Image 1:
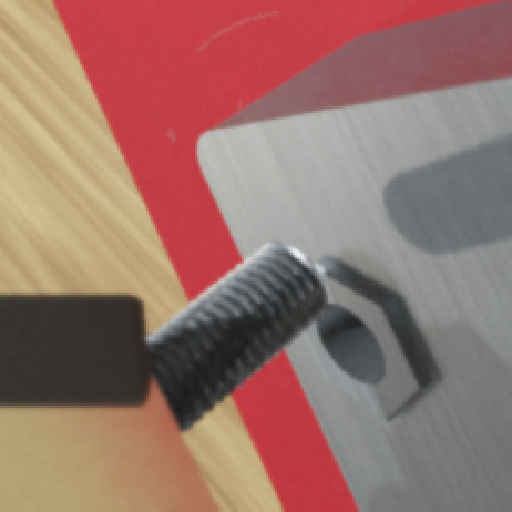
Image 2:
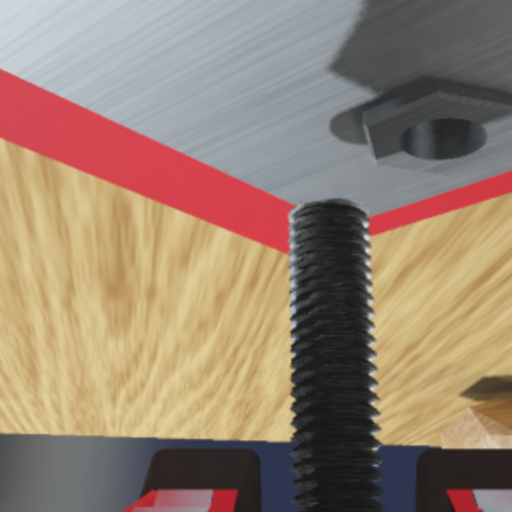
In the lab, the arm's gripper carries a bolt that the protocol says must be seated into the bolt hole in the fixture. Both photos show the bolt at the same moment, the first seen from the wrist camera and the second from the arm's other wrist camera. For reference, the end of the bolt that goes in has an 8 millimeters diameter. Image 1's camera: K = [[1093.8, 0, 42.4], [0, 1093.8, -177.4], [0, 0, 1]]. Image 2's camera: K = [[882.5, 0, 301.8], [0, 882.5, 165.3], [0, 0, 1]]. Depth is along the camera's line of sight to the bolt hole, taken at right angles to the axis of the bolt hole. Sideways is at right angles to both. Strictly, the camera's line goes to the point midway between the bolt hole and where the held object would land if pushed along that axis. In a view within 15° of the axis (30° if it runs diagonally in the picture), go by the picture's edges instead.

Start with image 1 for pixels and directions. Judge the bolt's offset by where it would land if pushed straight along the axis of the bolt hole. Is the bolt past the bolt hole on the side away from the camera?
No
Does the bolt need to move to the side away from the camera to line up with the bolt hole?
Yes
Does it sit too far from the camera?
No.
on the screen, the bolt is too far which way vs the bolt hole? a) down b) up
b
